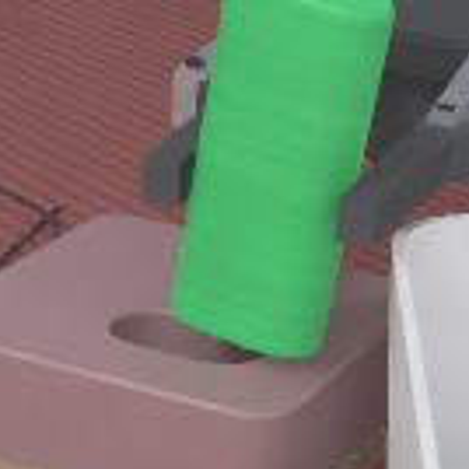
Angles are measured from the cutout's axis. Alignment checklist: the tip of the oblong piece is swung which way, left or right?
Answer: left
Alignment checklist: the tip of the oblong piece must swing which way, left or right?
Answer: right
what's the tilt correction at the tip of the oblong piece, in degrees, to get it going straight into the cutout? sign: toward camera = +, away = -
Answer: +4°
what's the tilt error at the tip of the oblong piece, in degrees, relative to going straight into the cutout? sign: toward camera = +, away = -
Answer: -4°
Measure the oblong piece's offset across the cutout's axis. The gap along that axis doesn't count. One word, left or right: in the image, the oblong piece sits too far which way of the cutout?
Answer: right
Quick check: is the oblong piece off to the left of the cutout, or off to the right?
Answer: It's off to the right.
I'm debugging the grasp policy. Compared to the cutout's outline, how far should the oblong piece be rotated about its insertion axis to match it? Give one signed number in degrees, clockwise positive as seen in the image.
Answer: 5°
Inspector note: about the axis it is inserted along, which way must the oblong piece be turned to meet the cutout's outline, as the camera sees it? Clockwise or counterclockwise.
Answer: clockwise
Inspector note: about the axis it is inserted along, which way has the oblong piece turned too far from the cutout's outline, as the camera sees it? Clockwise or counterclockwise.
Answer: counterclockwise
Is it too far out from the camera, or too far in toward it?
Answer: Too far in toward the camera, 6 mm.
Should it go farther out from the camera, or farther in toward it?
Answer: Farther out from the camera, 6 mm.
